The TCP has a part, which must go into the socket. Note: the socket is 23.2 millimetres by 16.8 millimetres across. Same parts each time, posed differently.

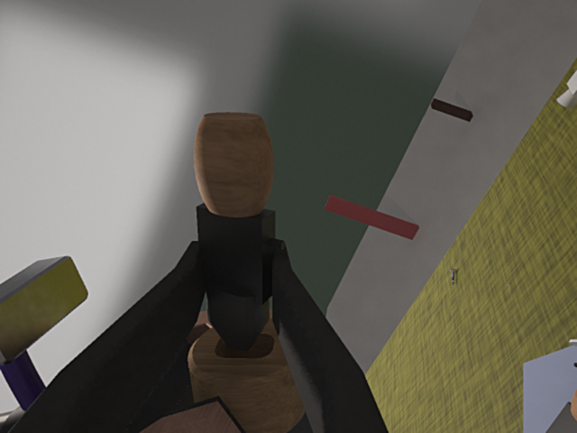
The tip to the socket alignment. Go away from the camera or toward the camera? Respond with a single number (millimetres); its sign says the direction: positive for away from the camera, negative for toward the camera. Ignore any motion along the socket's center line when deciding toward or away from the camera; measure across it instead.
+2.3

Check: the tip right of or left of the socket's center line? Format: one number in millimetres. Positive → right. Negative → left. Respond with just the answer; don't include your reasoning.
-2.0

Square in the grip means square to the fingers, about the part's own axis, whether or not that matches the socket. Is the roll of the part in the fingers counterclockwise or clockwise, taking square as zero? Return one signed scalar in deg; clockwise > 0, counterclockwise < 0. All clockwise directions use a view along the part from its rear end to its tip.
+28

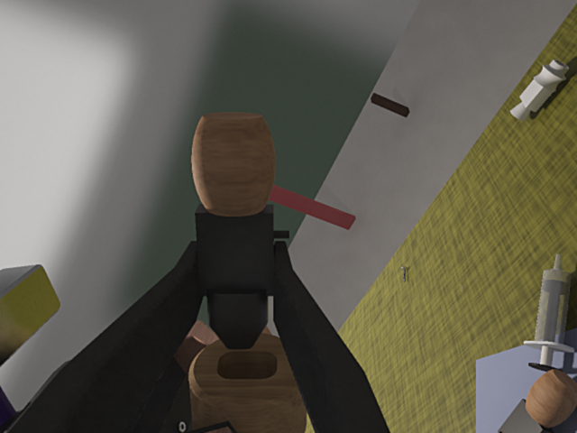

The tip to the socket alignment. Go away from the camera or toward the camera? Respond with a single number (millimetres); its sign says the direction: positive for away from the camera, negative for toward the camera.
-3.7

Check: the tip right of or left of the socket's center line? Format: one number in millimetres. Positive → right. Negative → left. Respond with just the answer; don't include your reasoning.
-2.9

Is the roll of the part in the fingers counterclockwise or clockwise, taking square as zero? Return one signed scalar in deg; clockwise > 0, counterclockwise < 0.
0

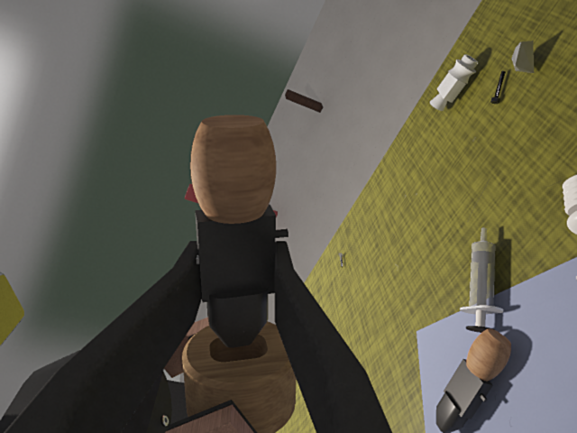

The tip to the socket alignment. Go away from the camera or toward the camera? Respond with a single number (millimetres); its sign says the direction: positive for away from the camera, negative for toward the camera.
+3.2

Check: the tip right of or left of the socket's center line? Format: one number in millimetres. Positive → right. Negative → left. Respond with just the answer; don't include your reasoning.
0.0

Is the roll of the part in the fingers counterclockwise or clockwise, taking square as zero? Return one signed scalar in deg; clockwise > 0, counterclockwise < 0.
-13
